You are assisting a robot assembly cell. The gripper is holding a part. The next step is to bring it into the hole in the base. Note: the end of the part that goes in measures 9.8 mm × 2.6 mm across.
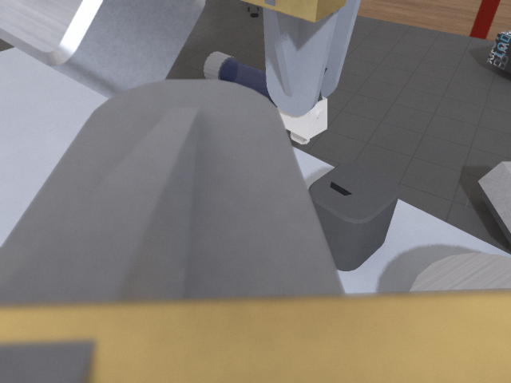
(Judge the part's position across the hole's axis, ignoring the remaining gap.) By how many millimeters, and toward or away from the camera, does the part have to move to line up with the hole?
15 mm toward the camera.

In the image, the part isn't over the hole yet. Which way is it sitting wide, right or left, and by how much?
Left, 20 mm

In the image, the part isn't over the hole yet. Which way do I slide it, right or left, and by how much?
Right, 20 mm

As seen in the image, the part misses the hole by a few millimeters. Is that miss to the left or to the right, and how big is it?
To the left, 20 mm
